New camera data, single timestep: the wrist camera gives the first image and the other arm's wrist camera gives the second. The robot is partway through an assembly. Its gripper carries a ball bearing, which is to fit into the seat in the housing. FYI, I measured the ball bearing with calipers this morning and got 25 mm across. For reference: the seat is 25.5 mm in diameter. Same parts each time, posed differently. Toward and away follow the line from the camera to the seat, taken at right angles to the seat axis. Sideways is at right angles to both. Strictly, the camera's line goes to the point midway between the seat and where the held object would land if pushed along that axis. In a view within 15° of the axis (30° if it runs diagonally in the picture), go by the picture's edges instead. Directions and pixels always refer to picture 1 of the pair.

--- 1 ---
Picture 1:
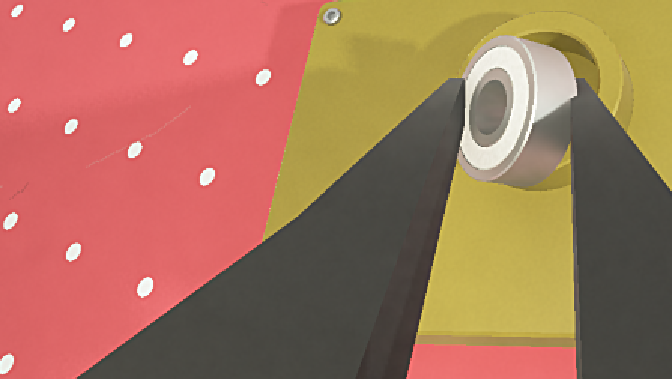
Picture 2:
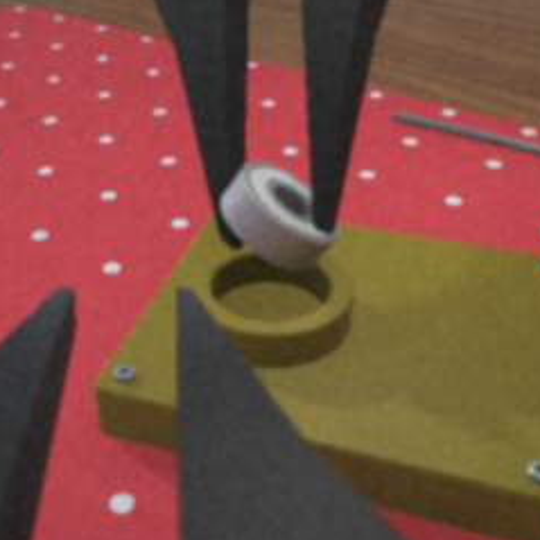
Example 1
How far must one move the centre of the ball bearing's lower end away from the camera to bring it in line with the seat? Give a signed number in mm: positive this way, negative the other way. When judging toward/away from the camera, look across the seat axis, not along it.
9.3

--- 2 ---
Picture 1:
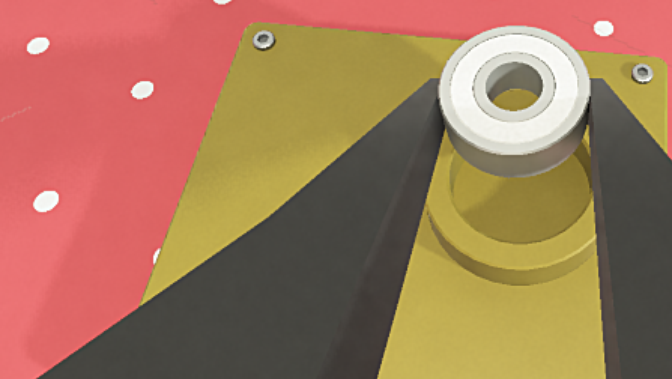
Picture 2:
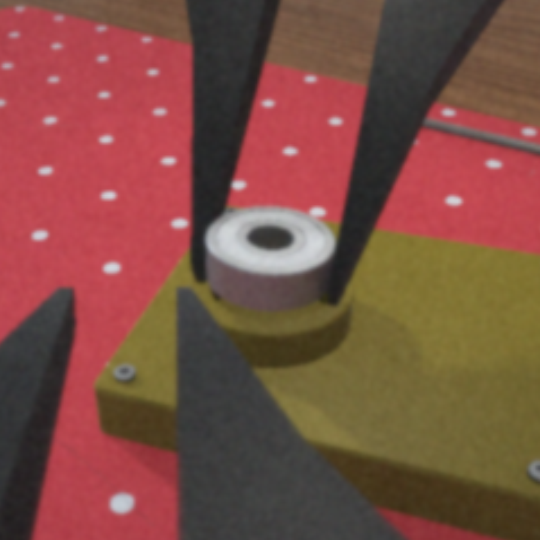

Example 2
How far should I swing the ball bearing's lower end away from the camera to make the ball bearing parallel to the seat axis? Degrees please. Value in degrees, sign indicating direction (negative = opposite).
-1

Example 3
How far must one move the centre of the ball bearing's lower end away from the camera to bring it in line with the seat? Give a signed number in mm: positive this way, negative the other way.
-7.7

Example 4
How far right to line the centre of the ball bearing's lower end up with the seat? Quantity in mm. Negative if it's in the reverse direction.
0.7

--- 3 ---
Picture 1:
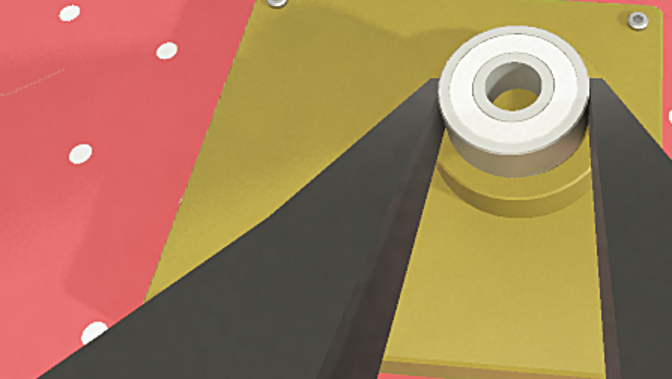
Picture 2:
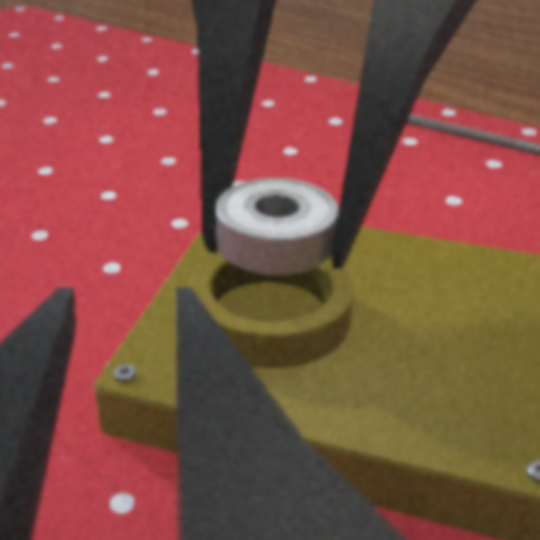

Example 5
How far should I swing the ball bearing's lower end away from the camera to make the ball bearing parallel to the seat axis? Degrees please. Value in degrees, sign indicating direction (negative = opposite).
0

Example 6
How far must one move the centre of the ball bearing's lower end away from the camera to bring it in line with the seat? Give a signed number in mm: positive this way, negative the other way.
4.6

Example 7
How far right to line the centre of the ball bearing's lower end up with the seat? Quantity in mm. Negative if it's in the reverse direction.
0.4

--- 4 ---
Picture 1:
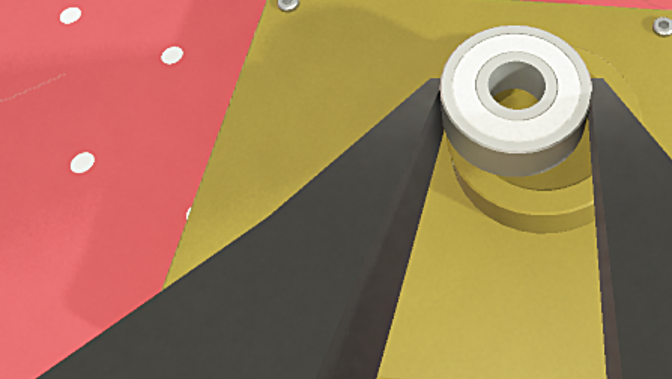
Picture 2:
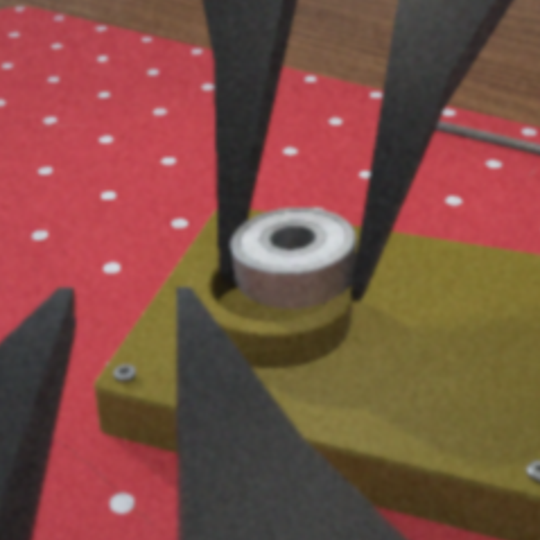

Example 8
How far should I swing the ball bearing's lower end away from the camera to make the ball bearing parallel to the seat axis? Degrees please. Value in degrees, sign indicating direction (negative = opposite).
1

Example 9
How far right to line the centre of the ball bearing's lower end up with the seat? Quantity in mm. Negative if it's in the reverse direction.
5.1

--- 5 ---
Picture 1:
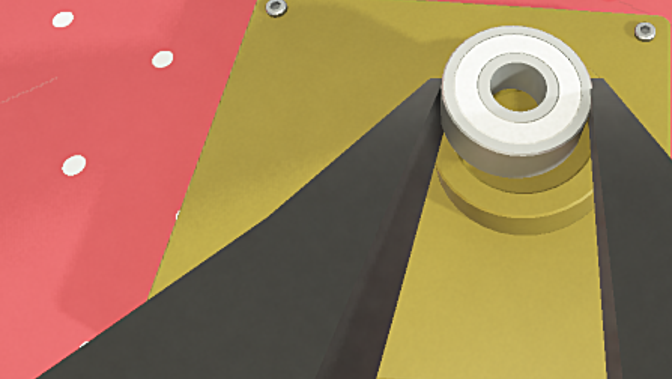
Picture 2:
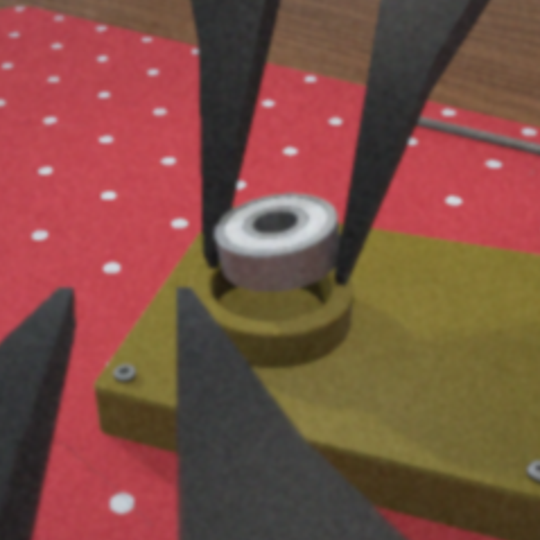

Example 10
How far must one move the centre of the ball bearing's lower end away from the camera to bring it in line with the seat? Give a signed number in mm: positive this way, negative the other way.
0.5

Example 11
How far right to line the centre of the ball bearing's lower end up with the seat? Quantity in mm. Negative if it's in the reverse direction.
2.0

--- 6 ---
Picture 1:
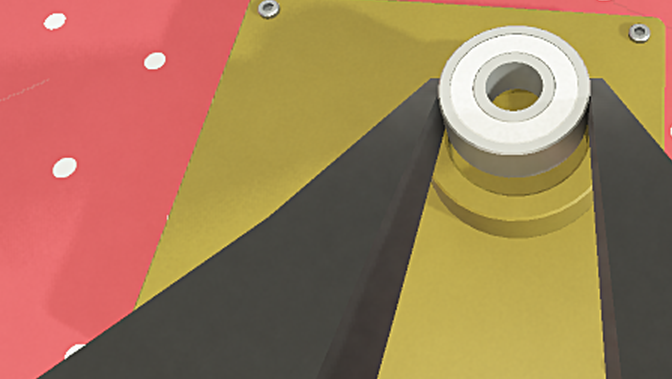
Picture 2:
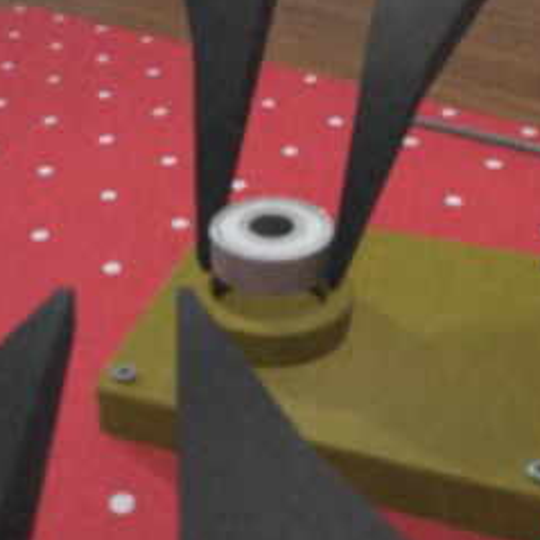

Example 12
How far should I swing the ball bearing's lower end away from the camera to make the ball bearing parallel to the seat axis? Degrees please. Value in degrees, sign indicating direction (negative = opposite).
0

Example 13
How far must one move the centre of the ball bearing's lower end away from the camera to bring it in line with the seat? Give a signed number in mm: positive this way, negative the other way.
0.0

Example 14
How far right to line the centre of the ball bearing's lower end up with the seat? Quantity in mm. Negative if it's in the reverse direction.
0.0
